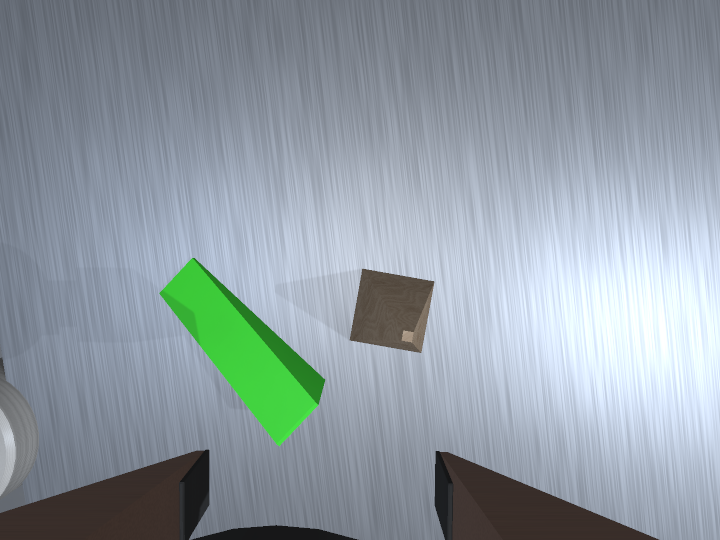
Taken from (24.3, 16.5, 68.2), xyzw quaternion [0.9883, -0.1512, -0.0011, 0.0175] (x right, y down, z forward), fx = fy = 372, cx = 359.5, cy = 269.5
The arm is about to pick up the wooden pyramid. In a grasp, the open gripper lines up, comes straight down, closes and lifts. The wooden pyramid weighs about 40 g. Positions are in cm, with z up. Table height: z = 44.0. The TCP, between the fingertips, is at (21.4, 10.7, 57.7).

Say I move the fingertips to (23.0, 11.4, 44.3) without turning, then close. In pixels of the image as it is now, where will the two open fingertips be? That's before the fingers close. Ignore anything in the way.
(312, 337) and (413, 338)

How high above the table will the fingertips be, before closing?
0.3 cm

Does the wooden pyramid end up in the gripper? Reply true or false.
false

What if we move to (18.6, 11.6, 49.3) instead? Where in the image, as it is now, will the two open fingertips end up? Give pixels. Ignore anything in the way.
(216, 381) and (343, 382)
